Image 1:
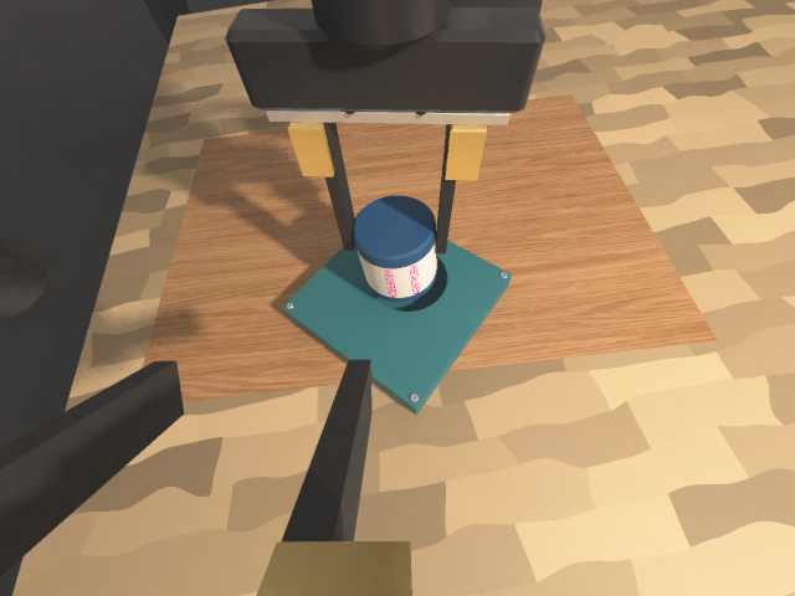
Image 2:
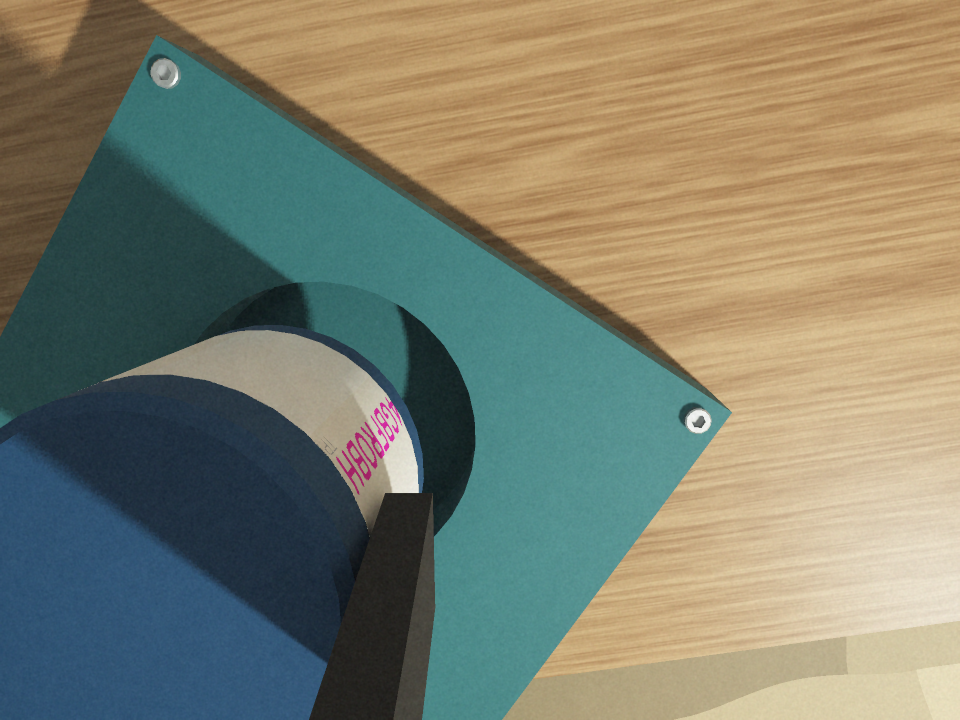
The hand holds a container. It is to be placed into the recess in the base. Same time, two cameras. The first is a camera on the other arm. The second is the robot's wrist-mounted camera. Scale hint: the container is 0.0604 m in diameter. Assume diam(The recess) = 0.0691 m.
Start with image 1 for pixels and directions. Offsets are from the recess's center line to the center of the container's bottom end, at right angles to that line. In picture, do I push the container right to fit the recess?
Yes

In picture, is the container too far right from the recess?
No

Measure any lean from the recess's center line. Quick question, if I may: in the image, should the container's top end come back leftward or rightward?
It should come back 2° rightward.

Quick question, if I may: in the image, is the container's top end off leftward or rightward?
It is off 2° leftward.

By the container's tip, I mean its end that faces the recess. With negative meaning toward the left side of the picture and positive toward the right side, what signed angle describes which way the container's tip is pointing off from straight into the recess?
+2°

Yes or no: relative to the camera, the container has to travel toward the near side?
No

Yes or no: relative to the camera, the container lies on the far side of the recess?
No

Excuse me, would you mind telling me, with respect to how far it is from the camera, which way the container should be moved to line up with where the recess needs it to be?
Farther from the camera
